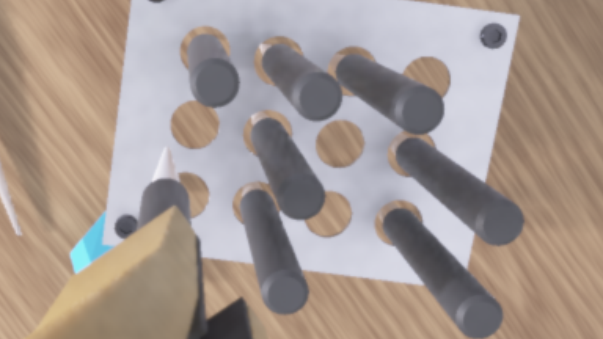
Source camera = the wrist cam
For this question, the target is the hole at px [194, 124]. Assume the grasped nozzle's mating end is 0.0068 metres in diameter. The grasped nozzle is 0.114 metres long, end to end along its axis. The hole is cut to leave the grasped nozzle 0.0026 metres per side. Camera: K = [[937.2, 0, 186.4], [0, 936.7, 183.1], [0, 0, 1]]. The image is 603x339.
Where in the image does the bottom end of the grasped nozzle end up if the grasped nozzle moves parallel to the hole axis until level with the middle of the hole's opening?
x=168, y=138
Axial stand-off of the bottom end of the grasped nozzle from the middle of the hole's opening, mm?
Unclear from nearly end-on: about 0 to 21 mm. A side view would help.
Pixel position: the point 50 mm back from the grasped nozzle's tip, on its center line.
x=165, y=202
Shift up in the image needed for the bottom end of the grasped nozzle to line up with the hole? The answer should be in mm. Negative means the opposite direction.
3.3
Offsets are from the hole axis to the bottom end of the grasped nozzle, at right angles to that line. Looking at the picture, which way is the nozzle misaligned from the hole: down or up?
Down
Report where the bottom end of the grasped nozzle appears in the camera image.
x=167, y=149
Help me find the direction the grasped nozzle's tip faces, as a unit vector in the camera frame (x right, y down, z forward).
[-0.01, -0.22, 0.98]
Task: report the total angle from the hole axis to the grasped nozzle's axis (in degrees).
0°
